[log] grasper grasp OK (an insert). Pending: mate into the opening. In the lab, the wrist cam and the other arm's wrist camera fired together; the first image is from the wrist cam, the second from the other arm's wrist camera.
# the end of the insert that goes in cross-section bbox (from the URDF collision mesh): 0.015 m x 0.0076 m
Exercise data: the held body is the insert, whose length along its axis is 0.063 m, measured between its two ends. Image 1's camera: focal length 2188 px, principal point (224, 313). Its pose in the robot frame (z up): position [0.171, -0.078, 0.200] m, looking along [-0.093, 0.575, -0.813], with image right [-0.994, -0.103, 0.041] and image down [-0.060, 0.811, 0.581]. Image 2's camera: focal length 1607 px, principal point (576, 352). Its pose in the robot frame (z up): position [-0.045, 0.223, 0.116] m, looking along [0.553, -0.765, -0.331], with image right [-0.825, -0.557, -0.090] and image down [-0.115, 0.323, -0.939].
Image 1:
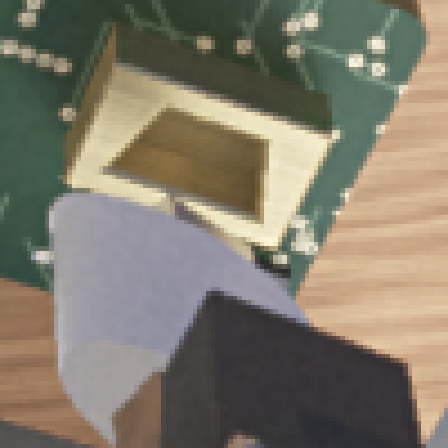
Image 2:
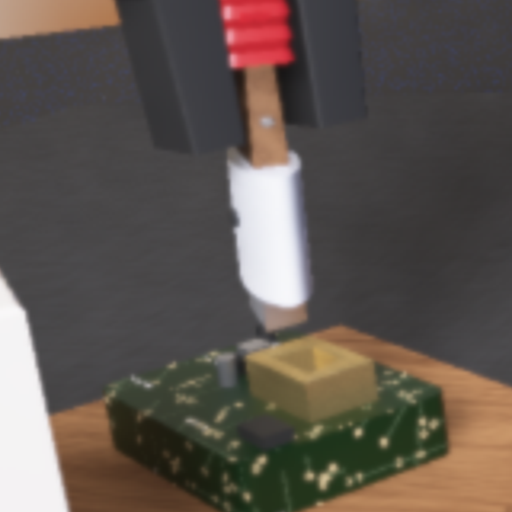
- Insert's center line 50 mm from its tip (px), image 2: (248, 32)
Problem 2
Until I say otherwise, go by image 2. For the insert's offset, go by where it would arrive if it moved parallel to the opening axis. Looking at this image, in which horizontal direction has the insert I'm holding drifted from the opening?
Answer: To the left.
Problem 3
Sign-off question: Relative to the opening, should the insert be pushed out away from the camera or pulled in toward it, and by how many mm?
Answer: Out away from the camera, 1.8 mm
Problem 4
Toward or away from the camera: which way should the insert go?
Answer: Away from the camera
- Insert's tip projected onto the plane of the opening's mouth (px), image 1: (181, 194)
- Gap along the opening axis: 8.8 mm
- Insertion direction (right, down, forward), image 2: [0.09, 0.94, 0.33]
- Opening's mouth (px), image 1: (198, 160)
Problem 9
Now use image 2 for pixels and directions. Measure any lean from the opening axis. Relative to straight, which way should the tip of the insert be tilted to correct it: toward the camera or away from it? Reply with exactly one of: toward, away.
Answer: toward
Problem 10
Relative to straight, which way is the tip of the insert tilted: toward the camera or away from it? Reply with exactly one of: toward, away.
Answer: away
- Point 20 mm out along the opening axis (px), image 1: (206, 281)
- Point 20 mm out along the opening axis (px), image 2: (291, 250)
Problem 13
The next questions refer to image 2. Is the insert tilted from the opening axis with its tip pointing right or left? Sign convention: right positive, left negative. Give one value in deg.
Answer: -2.6
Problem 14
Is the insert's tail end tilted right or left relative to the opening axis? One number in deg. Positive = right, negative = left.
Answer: 2.6
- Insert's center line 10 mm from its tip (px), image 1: (193, 308)
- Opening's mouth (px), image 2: (307, 356)
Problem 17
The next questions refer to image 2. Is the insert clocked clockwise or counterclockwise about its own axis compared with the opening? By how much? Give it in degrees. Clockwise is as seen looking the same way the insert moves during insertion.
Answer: Clockwise, 17.9°
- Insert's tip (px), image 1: (183, 246)
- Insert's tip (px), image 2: (279, 316)
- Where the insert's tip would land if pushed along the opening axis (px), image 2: (287, 363)
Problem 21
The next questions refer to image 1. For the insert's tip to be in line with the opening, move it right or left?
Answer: Right
